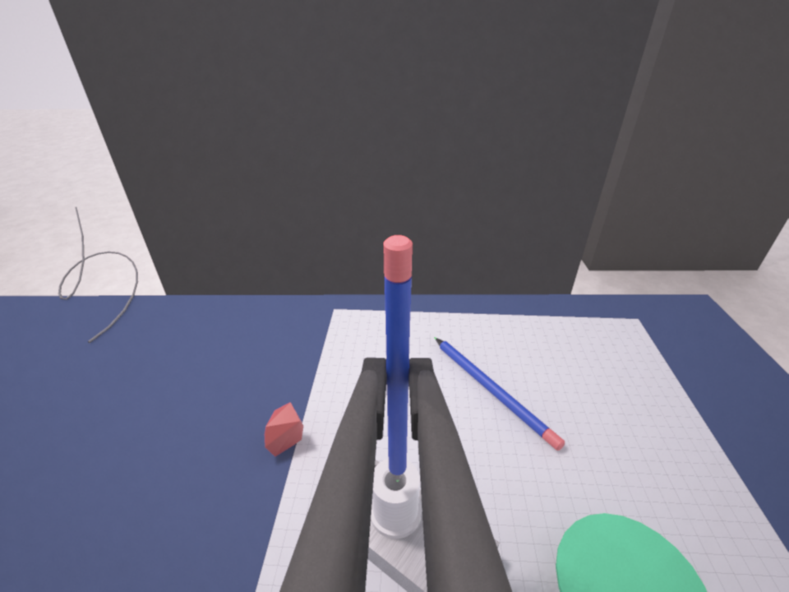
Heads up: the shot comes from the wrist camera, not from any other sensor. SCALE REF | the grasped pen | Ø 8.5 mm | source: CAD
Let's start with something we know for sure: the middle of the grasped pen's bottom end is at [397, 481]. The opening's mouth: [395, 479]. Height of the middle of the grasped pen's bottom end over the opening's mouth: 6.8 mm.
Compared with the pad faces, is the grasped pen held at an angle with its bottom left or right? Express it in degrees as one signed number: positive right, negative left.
0
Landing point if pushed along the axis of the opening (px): [397, 488]
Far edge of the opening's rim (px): [395, 468]
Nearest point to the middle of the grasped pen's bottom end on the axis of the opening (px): [395, 471]
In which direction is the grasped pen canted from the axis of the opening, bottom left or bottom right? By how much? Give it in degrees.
0°
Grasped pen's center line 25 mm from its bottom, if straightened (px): [397, 450]
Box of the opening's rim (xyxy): [384, 468, 406, 489]
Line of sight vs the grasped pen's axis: 30°
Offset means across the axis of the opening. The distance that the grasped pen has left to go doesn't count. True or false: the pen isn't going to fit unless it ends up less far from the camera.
False
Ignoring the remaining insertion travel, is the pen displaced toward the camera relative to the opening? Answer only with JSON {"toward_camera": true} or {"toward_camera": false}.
{"toward_camera": true}
